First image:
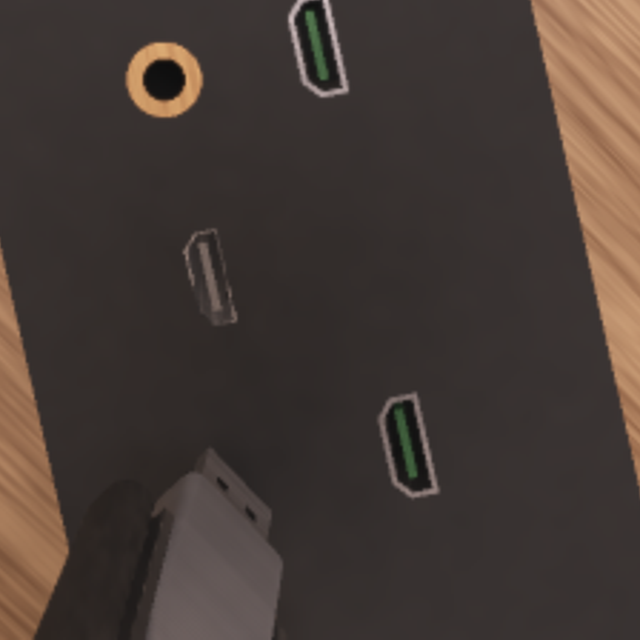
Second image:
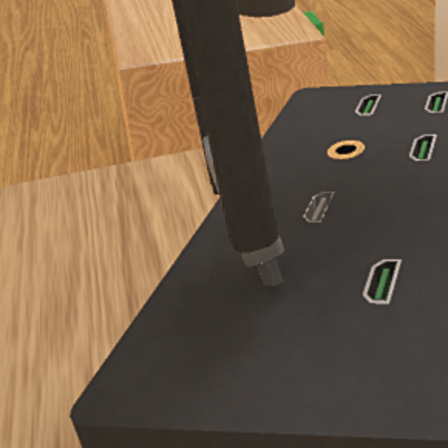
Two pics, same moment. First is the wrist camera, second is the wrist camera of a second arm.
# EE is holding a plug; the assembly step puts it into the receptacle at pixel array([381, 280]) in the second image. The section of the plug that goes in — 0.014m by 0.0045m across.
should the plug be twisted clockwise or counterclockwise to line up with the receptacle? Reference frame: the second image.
clockwise

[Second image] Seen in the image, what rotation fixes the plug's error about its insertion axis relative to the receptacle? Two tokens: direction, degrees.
clockwise 32

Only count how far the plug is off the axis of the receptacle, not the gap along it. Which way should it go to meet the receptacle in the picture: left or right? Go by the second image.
Right

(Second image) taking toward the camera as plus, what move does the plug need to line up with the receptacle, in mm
+11.3 mm

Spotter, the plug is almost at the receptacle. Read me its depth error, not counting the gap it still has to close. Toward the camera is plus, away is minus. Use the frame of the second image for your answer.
-11.3 mm

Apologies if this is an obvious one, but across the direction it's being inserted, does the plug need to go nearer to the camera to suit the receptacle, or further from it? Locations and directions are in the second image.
nearer

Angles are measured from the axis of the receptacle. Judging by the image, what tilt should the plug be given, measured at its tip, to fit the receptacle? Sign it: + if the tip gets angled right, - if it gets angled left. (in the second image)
-5°

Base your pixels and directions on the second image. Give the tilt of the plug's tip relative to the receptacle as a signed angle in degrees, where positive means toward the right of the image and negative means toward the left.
+5°
